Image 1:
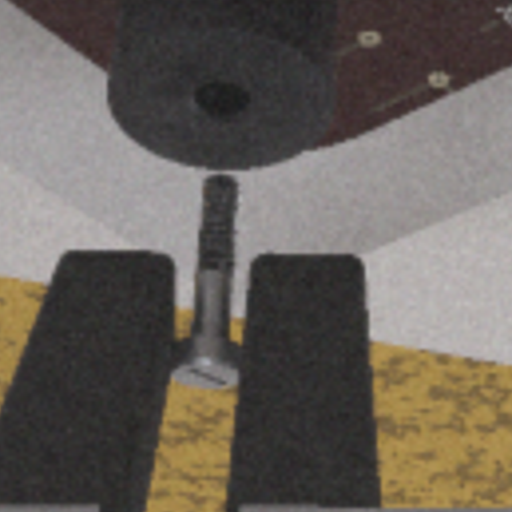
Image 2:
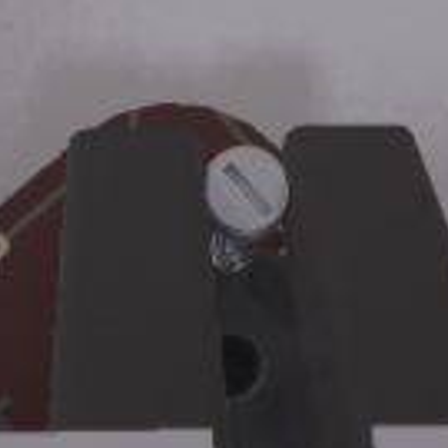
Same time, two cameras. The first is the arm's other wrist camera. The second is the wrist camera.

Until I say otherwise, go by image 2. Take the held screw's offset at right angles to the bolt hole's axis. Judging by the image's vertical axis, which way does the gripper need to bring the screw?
Down
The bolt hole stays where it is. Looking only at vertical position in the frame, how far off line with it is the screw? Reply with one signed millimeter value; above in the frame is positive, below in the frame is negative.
+7.6 mm
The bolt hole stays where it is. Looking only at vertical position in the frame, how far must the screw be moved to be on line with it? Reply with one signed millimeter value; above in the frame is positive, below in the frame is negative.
-7.6 mm
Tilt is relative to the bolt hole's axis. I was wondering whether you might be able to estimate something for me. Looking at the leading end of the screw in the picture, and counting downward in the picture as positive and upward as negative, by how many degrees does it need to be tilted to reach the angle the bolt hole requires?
-9.4°
